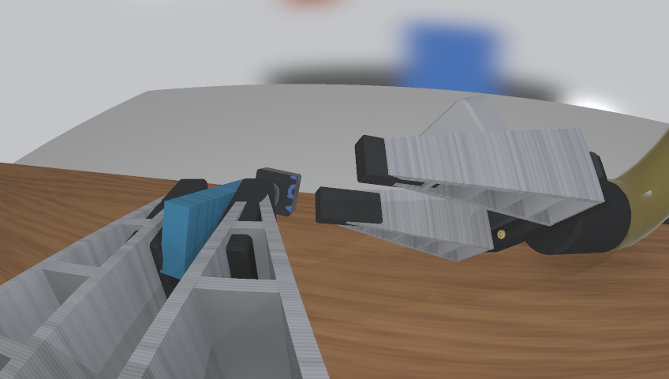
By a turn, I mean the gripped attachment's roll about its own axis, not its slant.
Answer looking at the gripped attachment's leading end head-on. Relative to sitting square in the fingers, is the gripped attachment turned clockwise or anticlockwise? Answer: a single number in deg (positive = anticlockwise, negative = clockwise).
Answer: 11.2
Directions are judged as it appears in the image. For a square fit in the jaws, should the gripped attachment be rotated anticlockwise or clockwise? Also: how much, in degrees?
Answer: anticlockwise, 11.2°
